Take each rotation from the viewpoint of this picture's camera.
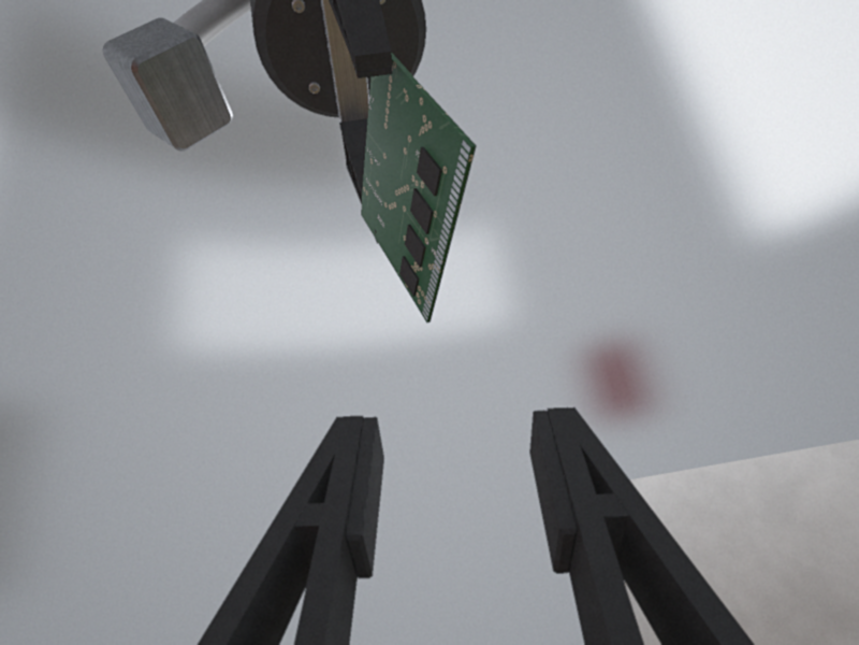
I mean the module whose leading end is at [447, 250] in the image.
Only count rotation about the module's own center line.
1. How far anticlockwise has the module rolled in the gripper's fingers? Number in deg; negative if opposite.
-11
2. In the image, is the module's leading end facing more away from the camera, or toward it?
Toward
